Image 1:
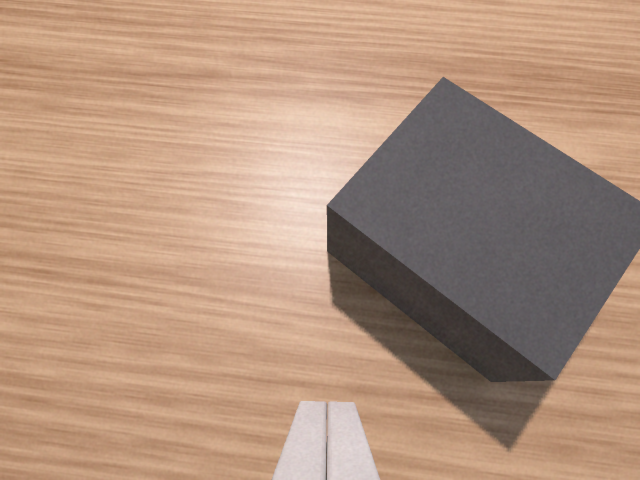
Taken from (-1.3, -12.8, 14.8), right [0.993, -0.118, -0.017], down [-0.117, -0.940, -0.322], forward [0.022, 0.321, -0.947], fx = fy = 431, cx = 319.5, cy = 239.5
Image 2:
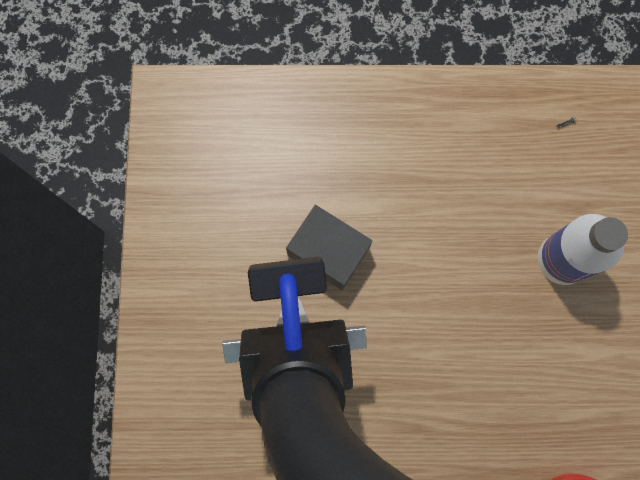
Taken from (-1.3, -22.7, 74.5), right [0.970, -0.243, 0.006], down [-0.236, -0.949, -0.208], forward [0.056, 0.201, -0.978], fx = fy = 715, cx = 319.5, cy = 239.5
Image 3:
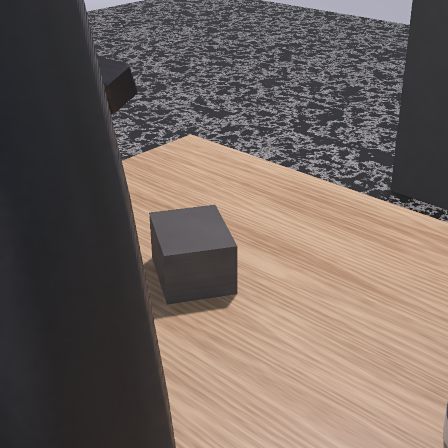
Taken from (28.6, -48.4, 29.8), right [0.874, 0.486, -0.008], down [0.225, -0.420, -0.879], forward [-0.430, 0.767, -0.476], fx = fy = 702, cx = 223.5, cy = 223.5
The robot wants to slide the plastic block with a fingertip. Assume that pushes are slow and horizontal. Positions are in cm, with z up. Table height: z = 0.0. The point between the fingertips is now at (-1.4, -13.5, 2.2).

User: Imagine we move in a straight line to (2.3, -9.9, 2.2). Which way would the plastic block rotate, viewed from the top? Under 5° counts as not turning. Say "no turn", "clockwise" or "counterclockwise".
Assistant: no turn

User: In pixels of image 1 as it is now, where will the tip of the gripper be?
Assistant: (436, 272)

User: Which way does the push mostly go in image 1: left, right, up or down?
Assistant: up
